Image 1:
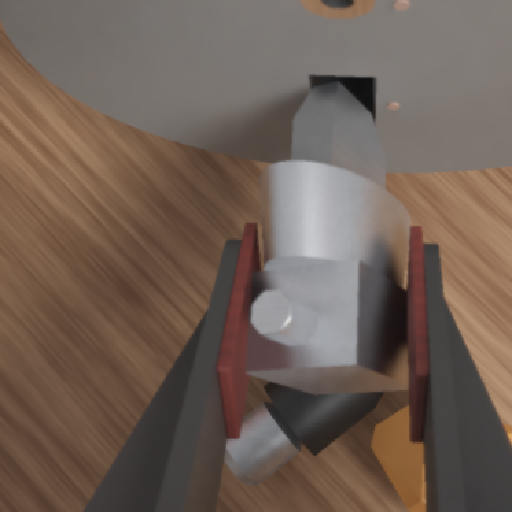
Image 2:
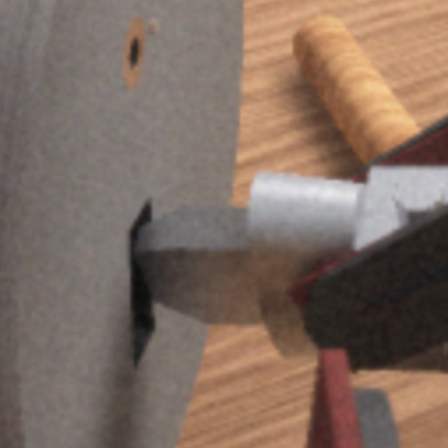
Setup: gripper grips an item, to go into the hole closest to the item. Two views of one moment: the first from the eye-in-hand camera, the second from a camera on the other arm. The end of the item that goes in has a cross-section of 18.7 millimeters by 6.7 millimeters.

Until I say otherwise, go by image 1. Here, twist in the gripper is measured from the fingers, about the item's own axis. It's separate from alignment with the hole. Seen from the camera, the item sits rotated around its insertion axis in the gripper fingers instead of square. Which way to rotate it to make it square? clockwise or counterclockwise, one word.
clockwise
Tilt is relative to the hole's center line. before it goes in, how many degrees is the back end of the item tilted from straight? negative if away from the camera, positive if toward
+6°
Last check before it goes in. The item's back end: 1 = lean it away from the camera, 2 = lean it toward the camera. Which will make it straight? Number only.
1
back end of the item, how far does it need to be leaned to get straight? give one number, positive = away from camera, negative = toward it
+6°
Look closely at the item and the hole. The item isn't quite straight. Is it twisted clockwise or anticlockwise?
anticlockwise
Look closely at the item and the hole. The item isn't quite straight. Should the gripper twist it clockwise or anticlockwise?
clockwise
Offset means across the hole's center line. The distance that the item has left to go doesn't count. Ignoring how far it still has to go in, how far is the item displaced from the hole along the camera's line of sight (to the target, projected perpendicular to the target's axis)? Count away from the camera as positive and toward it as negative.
-3.2 mm
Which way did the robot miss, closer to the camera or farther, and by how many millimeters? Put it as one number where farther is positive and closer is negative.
-3.2 mm
